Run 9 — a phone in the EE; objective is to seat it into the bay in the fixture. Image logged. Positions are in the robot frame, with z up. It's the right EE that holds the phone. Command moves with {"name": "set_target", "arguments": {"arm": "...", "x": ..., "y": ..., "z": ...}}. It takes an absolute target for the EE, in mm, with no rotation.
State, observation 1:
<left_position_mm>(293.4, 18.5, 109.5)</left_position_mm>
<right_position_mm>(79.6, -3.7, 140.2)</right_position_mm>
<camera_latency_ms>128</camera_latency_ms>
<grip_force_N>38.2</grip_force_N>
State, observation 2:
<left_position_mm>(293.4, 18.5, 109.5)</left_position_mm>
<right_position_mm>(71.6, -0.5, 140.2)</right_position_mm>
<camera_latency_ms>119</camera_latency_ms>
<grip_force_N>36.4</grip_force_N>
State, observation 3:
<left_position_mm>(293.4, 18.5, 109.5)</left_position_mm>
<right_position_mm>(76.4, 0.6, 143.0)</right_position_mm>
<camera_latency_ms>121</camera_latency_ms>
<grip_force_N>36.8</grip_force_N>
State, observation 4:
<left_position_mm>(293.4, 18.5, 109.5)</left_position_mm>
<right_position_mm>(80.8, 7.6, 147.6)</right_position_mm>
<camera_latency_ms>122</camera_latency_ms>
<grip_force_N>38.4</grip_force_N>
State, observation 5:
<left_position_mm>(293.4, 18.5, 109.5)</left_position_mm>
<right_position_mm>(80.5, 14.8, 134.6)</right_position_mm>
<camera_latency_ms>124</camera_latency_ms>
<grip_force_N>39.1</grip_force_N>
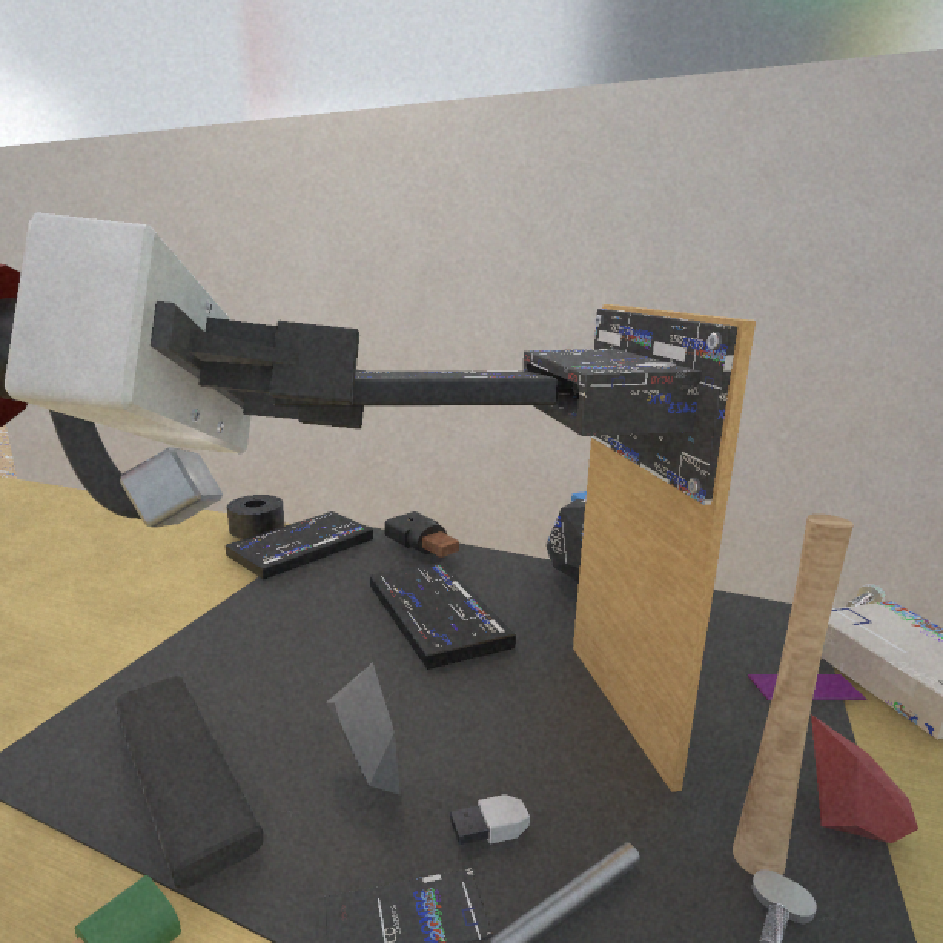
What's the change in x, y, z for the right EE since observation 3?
(4.1, 14.2, -8.4)
